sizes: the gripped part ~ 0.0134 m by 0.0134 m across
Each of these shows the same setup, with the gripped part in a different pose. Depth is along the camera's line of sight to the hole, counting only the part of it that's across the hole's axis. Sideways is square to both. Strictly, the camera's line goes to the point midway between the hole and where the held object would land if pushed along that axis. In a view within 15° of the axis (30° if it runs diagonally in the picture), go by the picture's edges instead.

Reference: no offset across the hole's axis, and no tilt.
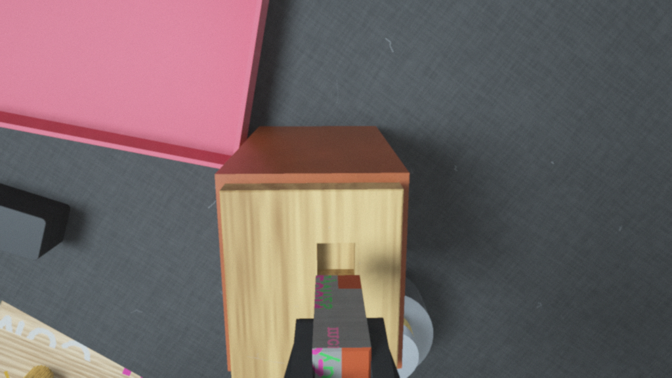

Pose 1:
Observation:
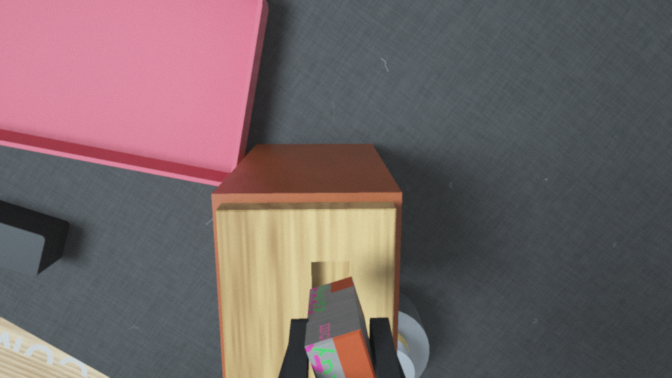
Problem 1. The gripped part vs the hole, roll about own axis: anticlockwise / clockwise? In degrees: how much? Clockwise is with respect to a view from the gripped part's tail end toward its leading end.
Anticlockwise, 17.2°
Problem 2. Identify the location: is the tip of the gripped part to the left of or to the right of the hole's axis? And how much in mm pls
Right, 2.1 mm
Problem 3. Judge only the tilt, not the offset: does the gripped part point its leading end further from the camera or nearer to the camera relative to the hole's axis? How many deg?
Further, 5.8°
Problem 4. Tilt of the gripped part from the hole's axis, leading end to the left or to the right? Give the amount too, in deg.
Left, 0.2°
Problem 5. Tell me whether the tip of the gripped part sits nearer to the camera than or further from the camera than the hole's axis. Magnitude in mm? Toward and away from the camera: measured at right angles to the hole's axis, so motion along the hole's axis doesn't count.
Nearer, 4.4 mm
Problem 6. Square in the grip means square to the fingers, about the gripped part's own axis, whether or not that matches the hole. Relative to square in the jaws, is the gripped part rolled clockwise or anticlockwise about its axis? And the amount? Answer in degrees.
Anticlockwise, 17.2°
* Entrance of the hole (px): (330, 279)

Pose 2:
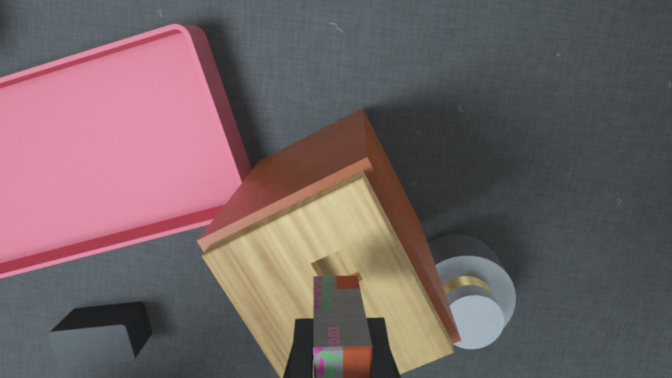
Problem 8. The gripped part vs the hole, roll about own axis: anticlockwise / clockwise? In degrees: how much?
Clockwise, 27.4°
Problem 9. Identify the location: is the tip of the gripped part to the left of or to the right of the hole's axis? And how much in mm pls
Right, 0.2 mm
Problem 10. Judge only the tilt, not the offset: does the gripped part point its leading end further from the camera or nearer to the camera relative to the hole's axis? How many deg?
Further, 3.0°
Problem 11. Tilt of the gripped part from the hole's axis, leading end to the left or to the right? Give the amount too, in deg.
Left, 4.6°
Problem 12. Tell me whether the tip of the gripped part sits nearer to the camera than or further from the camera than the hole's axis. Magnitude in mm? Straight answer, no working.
Nearer, 2.6 mm
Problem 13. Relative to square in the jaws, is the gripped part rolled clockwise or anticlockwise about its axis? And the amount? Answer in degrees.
0.0°
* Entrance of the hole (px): (336, 271)

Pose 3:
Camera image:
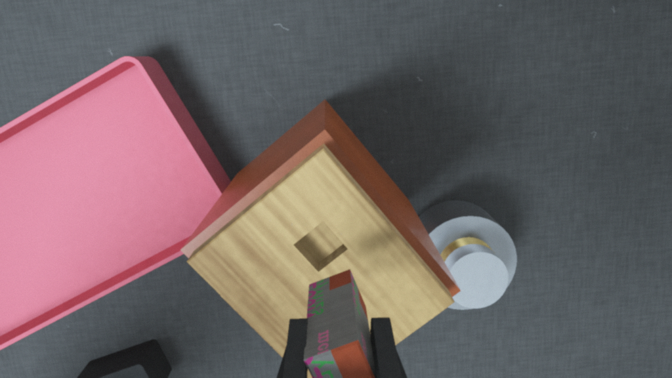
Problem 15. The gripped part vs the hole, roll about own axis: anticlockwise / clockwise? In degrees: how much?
Clockwise, 18.0°
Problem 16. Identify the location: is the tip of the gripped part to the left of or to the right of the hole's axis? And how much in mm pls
Right, 5.3 mm
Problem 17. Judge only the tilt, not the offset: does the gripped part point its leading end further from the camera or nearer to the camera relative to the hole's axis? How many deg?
0.0°
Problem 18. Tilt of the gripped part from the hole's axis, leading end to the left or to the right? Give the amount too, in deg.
0.0°
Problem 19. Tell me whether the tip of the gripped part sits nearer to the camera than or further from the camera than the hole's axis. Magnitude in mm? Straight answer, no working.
Further, 5.9 mm
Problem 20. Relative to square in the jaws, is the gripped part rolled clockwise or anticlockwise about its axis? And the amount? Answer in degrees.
Anticlockwise, 21.6°
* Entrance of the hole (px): (320, 246)

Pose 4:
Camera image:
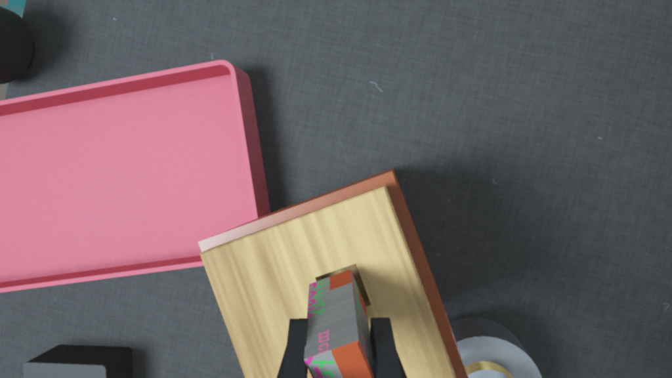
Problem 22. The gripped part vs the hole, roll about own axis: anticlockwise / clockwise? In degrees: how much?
Anticlockwise, 0.3°
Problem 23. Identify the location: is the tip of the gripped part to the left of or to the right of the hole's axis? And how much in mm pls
Left, 1.1 mm
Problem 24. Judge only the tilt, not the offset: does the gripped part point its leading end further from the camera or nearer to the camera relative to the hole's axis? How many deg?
Nearer, 8.7°
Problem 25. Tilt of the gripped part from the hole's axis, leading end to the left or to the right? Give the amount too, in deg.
Left, 12.1°
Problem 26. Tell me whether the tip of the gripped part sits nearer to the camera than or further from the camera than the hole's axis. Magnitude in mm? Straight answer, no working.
Further, 1.0 mm
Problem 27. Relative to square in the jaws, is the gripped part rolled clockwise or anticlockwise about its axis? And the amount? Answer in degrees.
Anticlockwise, 21.1°
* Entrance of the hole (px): (342, 291)
